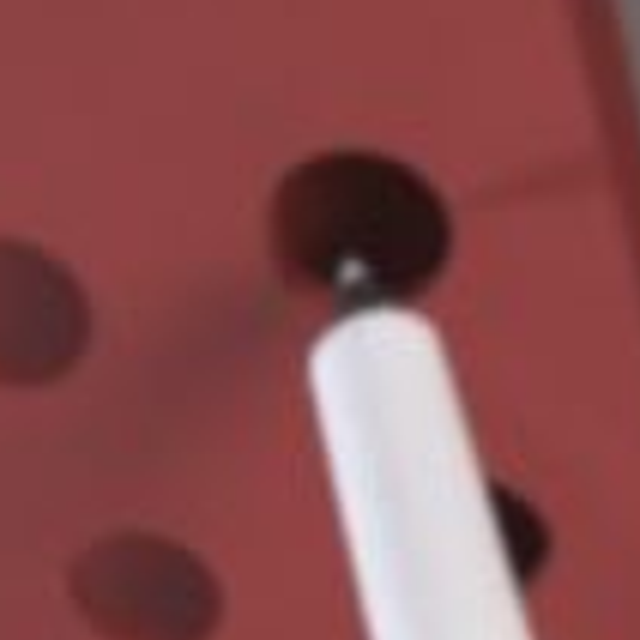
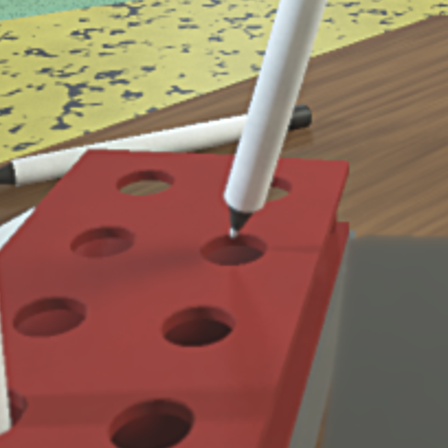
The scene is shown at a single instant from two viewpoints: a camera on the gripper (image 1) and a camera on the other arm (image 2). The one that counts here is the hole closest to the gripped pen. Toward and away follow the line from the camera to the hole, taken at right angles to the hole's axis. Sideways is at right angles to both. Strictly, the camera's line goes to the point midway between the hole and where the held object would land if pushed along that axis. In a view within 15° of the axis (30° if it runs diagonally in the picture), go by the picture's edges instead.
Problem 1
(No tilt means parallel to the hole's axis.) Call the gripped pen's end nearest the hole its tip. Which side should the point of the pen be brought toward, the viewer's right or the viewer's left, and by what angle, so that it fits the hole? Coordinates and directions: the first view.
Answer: The viewer's right, 21°
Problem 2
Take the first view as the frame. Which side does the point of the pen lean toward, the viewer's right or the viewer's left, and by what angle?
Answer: The viewer's left, 21°
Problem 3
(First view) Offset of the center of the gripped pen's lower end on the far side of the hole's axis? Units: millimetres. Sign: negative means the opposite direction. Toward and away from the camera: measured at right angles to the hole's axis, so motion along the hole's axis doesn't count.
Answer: 1
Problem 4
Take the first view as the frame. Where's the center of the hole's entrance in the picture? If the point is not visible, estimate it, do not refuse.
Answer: (357, 236)
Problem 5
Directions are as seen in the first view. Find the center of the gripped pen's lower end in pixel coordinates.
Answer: (351, 266)
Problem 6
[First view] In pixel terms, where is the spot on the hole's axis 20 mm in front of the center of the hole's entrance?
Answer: (304, 365)
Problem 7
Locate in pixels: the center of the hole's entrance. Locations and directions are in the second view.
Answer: (234, 248)
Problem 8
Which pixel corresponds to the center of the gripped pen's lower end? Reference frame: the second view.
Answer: (233, 236)
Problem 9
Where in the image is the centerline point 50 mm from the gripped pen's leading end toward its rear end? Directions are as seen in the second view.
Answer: (280, 77)
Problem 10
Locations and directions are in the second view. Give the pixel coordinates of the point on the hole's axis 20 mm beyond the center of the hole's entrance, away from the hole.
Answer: (231, 175)
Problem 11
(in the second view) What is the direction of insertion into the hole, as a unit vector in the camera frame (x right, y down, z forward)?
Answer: [-0.01, 0.96, 0.28]
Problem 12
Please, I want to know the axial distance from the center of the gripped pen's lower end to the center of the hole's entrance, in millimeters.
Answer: 4 mm
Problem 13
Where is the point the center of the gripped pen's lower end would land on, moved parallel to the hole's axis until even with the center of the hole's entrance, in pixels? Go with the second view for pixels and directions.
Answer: (233, 250)
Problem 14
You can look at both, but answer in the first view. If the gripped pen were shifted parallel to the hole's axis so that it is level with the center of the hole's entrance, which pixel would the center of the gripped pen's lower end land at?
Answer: (361, 244)
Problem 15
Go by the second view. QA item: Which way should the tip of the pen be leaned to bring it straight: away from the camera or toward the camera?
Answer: The tip should be leaned 16° toward the camera.
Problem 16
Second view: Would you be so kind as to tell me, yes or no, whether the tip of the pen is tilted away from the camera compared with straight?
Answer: Yes
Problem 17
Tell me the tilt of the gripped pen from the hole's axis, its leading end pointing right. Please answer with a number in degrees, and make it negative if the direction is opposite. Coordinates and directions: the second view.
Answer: -14
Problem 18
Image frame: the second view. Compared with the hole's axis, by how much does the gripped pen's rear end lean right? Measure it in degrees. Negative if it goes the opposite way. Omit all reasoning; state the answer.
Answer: 14
